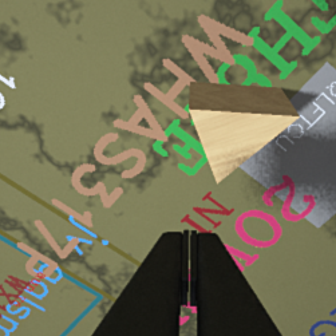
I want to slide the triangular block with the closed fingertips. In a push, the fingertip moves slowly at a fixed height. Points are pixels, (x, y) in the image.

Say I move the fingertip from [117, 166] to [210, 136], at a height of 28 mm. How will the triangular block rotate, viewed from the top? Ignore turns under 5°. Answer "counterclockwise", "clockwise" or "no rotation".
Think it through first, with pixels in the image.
In the image, it goes mostly right.
The center of mass is at [230, 120]. Projected to the push's height, it's at [232, 129].
The push's line passes through the center of mass.
Pushing right, through the center of mass, slides it with almost no turn.
Answer: no rotation
